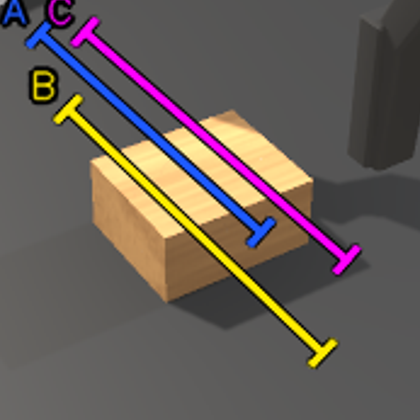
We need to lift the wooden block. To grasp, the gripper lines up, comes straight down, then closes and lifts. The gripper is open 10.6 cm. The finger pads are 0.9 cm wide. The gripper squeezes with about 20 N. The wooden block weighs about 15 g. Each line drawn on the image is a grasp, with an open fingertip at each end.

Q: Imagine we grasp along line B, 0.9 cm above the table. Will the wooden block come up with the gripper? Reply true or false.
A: true
